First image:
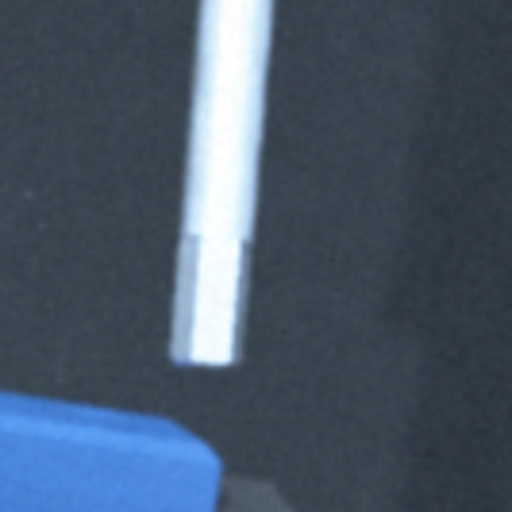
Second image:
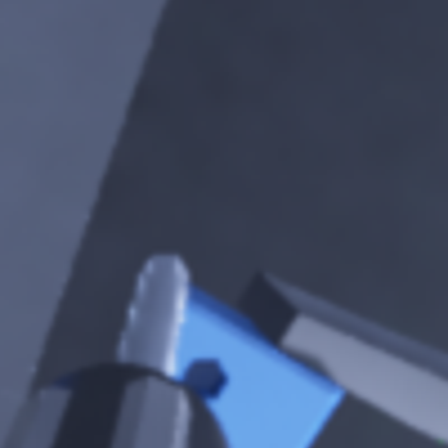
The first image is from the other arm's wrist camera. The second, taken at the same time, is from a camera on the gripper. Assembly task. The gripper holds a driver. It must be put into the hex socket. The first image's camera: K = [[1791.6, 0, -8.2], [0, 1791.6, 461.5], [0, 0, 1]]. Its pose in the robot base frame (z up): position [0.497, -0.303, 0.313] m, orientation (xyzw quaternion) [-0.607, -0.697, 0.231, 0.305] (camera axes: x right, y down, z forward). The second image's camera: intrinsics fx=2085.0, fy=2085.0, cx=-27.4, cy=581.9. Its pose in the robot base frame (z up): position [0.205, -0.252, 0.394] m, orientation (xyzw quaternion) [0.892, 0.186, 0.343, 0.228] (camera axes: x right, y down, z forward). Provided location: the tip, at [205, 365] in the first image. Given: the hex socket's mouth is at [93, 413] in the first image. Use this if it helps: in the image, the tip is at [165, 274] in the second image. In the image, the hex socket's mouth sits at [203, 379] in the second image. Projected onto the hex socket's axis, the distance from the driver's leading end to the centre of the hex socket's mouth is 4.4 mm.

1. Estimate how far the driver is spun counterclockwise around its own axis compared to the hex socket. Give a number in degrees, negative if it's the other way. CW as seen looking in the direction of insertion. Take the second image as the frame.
1

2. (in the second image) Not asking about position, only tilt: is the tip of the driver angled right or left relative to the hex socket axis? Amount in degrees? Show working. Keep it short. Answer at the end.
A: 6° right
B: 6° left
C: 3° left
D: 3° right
Tip at [165, 274]
50 mm back along its center line: [141, 374]
If it were straight, that would be at [191, 357]
The difference has a component of 49.1 px left
At about 10.22 px/mm, that's 49.1 / 10.22 = 4.8 mm
Its back end leans asin(4.8 / 50) = 6° that way, so its tip points right
Answer: A

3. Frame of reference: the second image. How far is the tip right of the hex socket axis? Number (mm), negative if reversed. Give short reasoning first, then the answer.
Tip at [165, 274], hex socket at [203, 379]
Gap along the axis ≈ 4.4 mm
Pushed straight in, it lands at [163, 269]
Its miss has a component of 44.2 px left
Scale that way ≈ 8.11 px/mm
Offset = 44.2 / 8.11 = 5.5 mm
Answer: -5.5

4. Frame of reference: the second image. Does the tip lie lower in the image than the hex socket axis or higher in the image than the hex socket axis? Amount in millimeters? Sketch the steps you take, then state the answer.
Tip at [165, 274], hex socket at [203, 379]
Gap along the axis ≈ 4.4 mm
Pushed straight in, it lands at [163, 269]
Its miss has a component of 110.2 px up in the image
Scale that way ≈ 8.01 px/mm
Offset = 110.2 / 8.01 = 13.8 mm
Answer: 13.8 mm higher

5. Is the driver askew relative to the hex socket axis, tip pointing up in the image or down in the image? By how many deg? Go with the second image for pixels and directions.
2° up

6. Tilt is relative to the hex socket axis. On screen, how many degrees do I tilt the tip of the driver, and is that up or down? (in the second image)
2°, down

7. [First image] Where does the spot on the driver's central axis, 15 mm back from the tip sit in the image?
[221, 176]

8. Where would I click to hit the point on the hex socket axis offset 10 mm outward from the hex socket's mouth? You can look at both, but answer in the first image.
[116, 277]

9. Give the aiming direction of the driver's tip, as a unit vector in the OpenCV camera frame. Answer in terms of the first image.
[-0.08, 1.00, 0.04]

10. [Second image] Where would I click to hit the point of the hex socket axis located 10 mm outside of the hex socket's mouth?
[209, 396]

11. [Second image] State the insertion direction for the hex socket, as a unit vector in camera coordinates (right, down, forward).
[0.04, -0.30, 0.95]

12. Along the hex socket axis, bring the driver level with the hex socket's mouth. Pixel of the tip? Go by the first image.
[195, 420]
